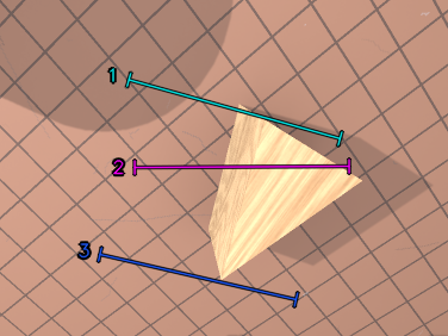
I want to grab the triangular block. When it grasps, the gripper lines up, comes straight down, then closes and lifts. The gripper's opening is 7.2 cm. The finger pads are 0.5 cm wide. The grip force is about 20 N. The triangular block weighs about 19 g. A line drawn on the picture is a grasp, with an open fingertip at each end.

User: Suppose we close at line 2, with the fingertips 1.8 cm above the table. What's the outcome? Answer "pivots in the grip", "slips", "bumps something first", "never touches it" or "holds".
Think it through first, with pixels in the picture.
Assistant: Open fingertips: [134, 167] and [349, 166]
Way in: clear.
The fingers overlap it by 2.2 cm from their tips.
Width at the pads: 3.0 cm
Once gripped, the pads press on it about 20° from head-on.
Weight: about 19 g
Center of mass: [264, 178], 0.8 cm horizontally from the middle of where it's gripped
The pads can hold that.
Answer: holds
